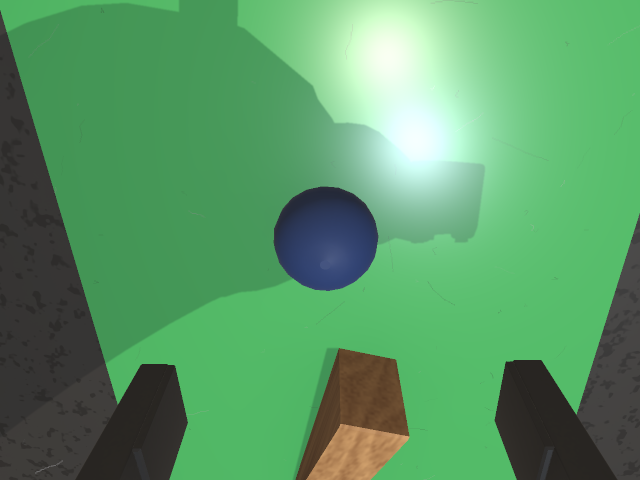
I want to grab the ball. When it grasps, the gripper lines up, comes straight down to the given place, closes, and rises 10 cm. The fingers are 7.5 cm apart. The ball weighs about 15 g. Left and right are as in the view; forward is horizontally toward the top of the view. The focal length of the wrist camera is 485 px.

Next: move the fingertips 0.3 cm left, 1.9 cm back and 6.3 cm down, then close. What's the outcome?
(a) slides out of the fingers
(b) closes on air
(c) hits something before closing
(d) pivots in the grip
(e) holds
a

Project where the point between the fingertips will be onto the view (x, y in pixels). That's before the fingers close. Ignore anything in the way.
[327, 303]

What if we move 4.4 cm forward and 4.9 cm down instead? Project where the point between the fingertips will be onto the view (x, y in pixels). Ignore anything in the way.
[339, 148]

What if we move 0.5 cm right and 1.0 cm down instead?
[358, 364]
